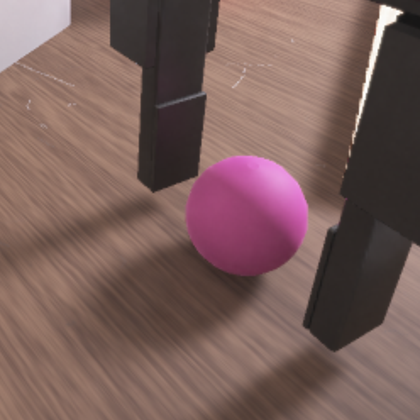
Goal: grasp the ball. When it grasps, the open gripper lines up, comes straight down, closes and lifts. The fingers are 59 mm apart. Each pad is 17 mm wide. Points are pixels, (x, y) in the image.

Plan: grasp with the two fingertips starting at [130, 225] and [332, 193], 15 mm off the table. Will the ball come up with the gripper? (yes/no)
yes
